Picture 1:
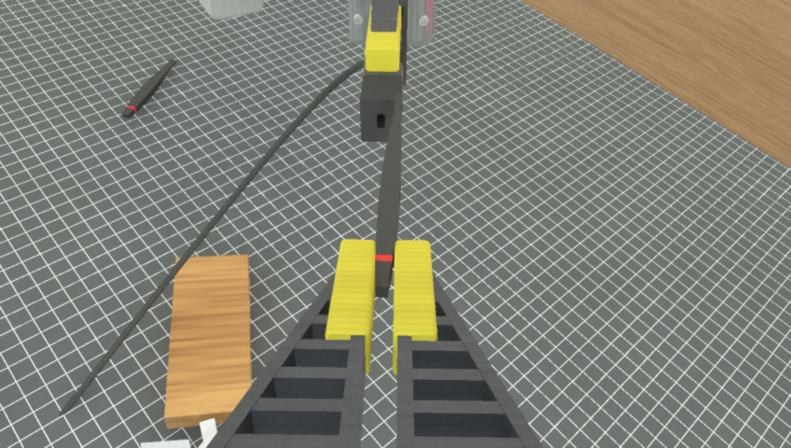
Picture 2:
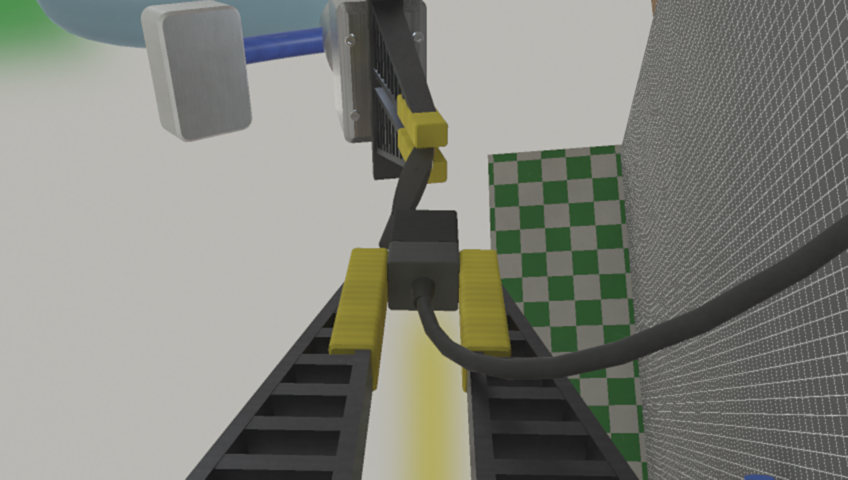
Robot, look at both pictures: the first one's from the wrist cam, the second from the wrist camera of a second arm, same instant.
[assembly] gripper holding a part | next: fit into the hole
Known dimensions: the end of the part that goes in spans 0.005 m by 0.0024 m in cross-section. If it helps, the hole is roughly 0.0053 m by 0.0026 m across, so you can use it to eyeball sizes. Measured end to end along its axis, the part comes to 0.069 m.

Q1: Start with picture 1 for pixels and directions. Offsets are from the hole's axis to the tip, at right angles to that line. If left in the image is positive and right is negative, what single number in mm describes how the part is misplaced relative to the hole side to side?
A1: -5.1 mm
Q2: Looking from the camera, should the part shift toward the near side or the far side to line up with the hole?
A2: Far side
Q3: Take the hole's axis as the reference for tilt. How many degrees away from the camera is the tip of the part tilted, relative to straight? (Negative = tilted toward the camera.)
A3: -7.9°
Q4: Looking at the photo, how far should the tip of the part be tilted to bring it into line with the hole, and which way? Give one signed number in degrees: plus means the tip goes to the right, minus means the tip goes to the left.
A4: -1.7°
